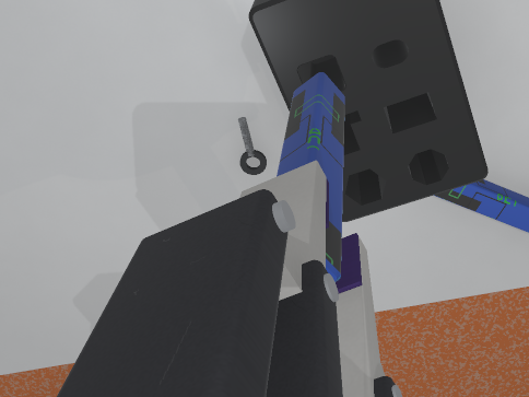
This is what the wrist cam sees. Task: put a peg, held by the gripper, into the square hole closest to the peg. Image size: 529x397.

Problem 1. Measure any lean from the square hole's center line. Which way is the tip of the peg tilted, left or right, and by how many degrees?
Right, 2 degrees

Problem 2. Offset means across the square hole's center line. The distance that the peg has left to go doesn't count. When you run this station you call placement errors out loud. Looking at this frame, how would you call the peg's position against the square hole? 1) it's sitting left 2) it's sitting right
1

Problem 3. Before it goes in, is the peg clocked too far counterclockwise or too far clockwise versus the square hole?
counterclockwise

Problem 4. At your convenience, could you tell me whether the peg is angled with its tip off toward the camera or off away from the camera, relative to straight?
Toward

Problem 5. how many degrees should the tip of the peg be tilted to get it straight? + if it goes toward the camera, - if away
-2°

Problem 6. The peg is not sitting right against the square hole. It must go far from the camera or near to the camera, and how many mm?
Near to the camera, by 1.4 mm.

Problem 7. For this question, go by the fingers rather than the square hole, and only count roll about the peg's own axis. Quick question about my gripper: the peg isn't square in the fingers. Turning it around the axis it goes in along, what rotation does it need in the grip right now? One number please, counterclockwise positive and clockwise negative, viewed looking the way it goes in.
-14°

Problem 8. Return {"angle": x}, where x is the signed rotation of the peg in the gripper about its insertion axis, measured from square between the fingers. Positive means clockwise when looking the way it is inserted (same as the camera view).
{"angle": -14}

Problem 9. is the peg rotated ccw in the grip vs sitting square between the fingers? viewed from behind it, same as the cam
yes
